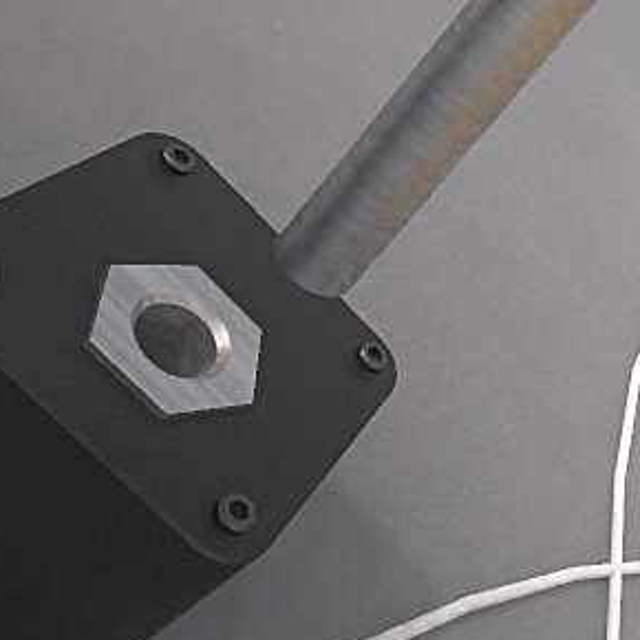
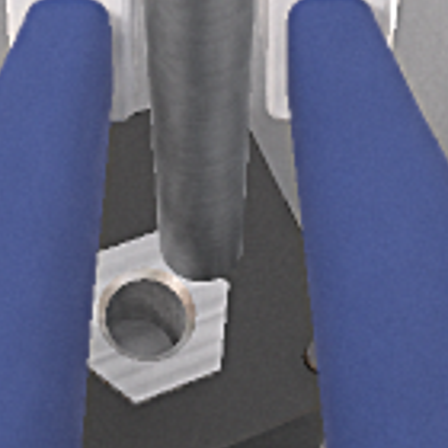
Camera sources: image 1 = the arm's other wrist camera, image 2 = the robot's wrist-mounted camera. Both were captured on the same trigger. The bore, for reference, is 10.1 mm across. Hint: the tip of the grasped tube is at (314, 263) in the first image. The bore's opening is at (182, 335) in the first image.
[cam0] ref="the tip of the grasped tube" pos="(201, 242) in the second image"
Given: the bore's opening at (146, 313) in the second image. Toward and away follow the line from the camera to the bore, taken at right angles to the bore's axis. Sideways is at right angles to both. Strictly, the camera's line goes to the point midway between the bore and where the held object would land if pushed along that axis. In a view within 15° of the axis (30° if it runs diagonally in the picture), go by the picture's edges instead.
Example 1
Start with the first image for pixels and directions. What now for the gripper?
Tilt the grasped tube's top 8 degrees down in the image, pivoting on its tip. Shift the grasped tube 3.5 mm up in the image and 1.8 mm away from the camera. Then slide it straight in.
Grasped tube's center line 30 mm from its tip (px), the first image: (479, 65)
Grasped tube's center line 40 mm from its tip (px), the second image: (199, 63)
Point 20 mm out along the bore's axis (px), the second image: (165, 242)
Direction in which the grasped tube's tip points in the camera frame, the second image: [0.01, 0.56, 0.83]
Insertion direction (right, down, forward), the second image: [-0.12, 0.59, 0.80]
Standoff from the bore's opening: 20.9 mm
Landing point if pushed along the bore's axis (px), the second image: (179, 316)
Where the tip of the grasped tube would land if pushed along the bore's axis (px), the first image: (196, 364)
